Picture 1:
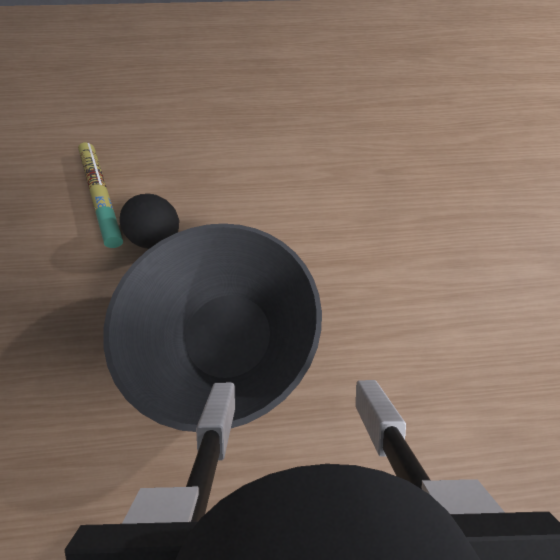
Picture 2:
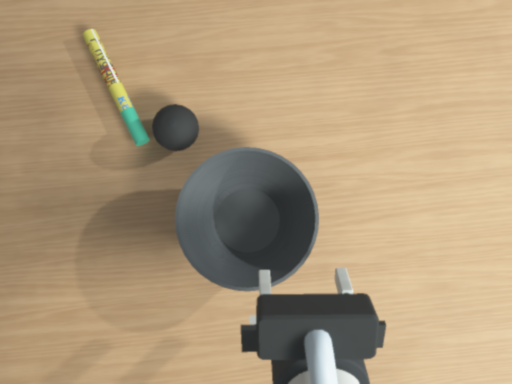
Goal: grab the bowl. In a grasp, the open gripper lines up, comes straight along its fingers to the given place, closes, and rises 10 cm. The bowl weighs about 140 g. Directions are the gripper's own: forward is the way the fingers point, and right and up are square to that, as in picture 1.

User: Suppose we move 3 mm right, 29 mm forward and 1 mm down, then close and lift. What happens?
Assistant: The fingers miss it, and close on air.

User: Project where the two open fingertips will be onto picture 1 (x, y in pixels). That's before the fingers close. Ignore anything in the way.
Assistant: (246, 368) and (346, 367)

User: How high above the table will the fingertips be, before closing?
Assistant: 67 mm

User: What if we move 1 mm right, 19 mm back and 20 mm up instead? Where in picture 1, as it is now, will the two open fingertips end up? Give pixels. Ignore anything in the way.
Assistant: (228, 377) and (372, 375)

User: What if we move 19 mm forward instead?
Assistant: (239, 376) and (345, 374)

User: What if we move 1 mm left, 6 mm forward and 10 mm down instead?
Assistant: (234, 407) and (348, 405)

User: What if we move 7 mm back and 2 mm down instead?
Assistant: (232, 407) and (359, 405)
